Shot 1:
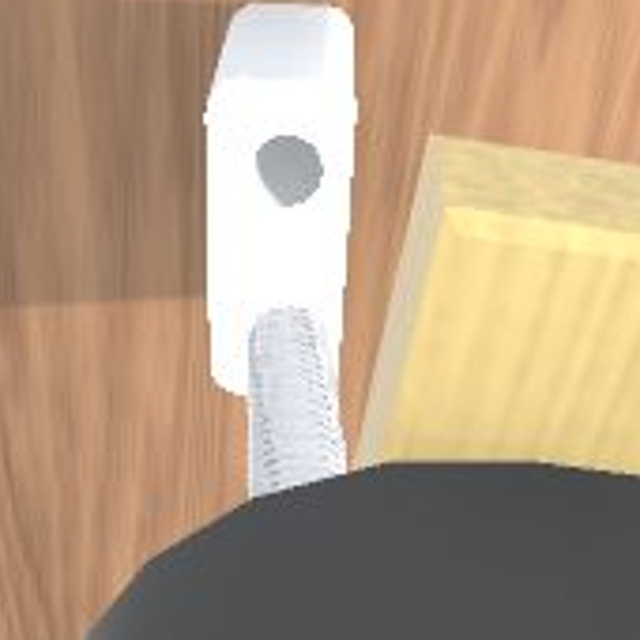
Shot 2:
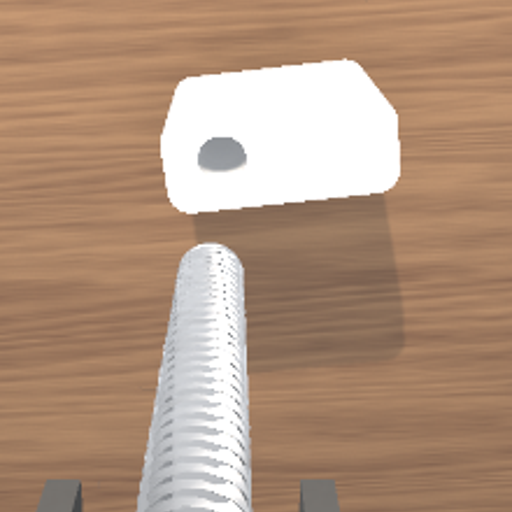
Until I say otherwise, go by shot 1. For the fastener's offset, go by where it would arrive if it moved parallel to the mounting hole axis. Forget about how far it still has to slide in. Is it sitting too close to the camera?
Yes
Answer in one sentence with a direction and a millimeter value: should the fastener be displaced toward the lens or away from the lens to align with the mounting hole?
It should be displaced 1 mm away from the lens.
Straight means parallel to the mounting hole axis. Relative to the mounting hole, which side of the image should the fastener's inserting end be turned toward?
Right
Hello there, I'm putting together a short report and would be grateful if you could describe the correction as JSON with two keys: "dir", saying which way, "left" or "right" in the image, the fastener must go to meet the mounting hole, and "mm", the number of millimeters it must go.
{"dir": "left", "mm": 3}
